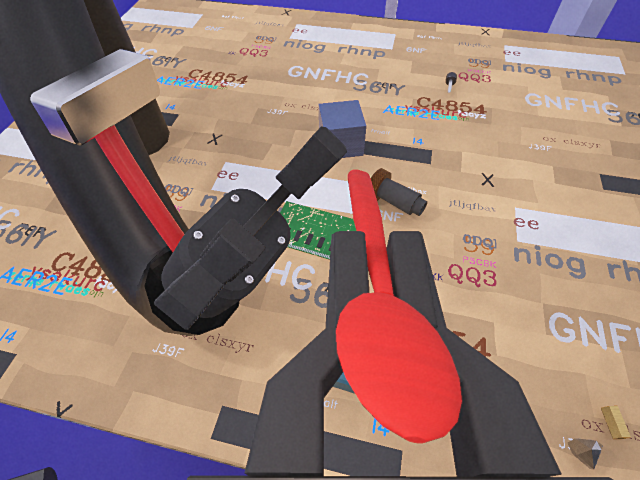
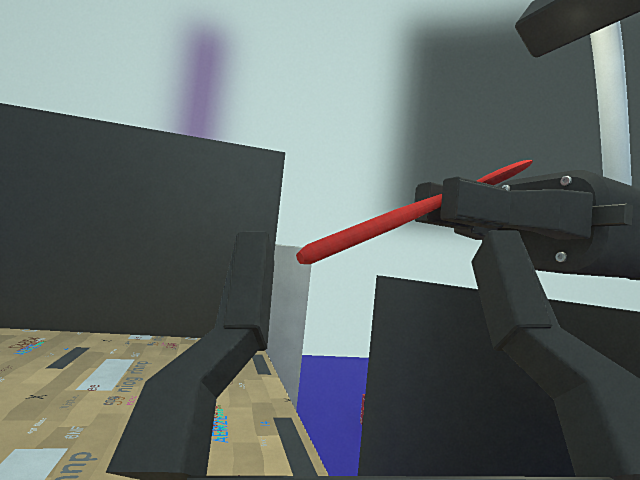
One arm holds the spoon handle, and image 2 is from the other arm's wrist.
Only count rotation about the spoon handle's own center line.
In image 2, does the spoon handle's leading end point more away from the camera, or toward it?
toward

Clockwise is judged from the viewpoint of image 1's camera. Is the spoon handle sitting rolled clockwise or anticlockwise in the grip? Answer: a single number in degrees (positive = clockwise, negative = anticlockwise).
16
